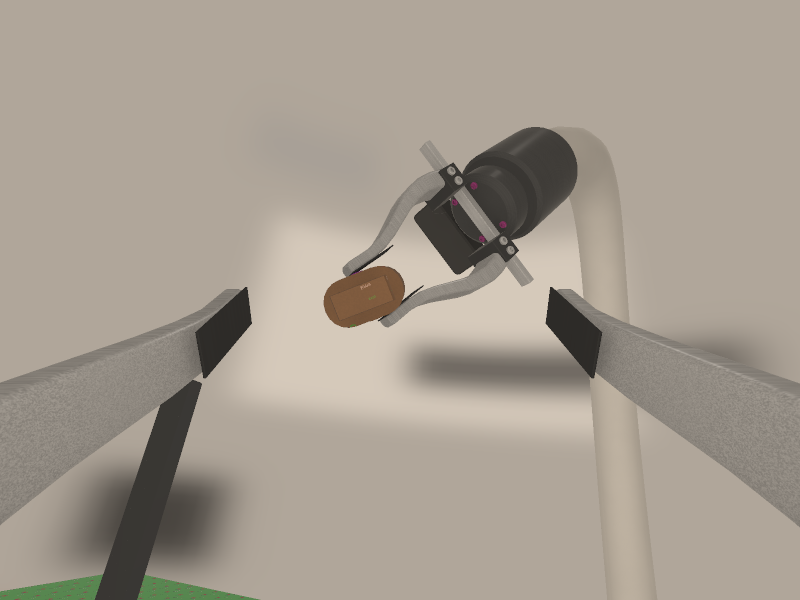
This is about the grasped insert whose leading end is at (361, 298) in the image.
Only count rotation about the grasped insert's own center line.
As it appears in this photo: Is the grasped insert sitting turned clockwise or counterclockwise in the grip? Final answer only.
Clockwise

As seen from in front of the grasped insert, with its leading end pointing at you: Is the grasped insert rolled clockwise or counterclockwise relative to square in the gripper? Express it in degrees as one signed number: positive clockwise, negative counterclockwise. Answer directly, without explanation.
16.0

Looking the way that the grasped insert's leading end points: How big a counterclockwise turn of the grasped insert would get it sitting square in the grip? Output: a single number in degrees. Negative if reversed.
-16.0

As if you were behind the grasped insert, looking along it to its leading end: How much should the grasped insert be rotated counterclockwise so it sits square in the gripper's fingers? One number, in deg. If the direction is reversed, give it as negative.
-16.0
